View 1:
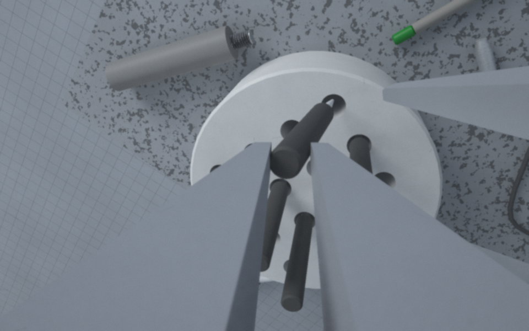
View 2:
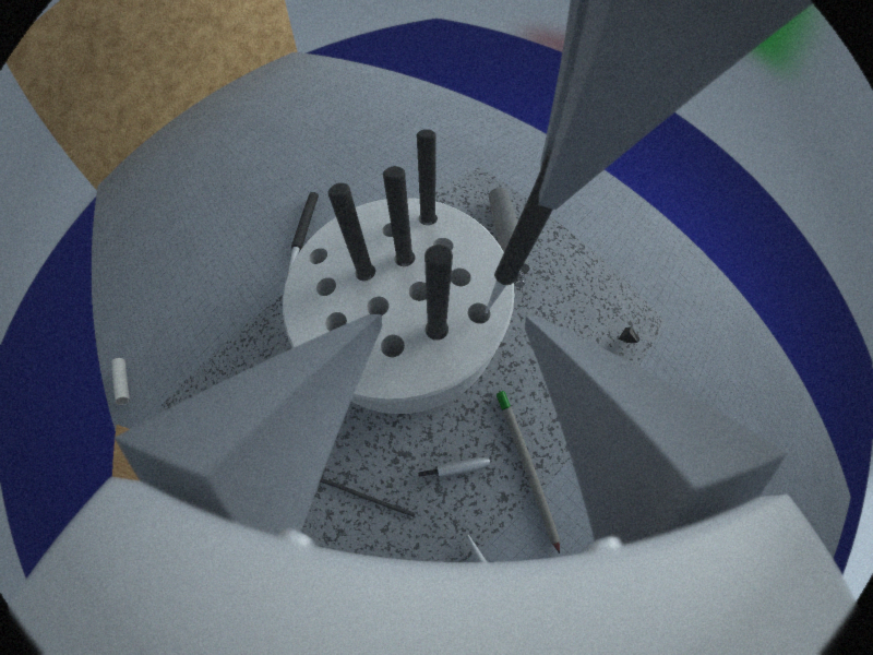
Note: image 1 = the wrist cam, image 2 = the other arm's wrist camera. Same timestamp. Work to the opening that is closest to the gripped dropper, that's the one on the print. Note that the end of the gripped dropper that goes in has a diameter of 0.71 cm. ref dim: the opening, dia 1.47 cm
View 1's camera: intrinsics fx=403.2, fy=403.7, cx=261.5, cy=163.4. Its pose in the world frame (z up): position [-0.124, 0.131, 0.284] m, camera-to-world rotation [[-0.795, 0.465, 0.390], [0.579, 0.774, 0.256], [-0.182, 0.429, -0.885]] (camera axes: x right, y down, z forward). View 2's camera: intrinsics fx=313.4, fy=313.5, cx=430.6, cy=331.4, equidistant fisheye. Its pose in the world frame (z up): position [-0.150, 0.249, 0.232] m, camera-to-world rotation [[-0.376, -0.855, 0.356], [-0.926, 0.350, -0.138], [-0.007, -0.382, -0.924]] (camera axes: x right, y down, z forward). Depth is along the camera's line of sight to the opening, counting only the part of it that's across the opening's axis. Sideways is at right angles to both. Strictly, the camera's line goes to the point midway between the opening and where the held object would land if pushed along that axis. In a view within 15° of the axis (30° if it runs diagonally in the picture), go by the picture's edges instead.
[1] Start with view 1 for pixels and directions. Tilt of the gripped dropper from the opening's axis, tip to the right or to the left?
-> right
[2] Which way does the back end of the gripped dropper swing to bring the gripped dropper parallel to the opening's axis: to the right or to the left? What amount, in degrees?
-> 7° right
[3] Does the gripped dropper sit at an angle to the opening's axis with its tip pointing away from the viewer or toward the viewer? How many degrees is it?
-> 6° away
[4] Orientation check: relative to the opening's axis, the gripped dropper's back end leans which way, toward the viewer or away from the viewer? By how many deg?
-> 6° toward
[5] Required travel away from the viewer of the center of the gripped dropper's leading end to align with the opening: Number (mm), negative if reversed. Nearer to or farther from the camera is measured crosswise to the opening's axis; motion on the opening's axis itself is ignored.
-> +4
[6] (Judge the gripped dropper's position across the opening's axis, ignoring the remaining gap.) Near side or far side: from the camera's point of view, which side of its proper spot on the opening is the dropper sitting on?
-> Near side
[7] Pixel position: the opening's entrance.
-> (333, 106)
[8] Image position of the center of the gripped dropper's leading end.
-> (332, 100)
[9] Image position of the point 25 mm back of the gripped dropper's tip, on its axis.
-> (326, 109)
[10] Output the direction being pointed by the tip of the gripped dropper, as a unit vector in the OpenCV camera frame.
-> [0.30, -0.32, 0.90]
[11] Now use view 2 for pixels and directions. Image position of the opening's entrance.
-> (479, 313)
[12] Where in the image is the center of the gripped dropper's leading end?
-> (486, 312)
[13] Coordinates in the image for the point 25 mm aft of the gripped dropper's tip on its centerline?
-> (497, 289)
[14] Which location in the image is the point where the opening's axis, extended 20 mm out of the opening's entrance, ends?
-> (483, 298)
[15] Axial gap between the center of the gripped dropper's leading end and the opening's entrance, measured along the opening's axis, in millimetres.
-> 2 mm
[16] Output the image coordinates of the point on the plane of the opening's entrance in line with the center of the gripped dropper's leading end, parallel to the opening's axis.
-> (485, 313)
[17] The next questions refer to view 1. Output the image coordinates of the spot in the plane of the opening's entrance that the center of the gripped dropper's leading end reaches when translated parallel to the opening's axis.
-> (332, 99)
